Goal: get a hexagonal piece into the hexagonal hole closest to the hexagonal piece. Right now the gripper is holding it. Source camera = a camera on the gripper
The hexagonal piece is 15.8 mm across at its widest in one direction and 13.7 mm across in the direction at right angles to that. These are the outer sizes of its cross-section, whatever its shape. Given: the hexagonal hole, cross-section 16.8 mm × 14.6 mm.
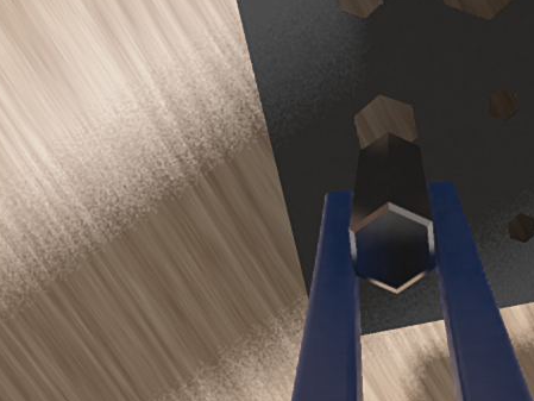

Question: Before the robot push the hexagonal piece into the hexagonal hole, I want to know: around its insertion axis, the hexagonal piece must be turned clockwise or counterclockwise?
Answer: Counterclockwise
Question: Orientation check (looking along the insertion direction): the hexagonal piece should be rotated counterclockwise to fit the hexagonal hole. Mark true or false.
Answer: True
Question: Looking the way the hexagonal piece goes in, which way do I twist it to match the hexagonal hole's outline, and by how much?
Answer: Counterclockwise, 6°
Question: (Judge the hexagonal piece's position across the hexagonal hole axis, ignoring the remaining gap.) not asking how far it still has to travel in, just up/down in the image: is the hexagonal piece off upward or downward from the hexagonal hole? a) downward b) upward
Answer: a
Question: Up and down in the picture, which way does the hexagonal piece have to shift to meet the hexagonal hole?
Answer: Up
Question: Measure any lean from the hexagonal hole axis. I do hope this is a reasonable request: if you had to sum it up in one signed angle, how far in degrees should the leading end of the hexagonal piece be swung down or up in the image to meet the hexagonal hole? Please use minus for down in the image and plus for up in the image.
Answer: +3°
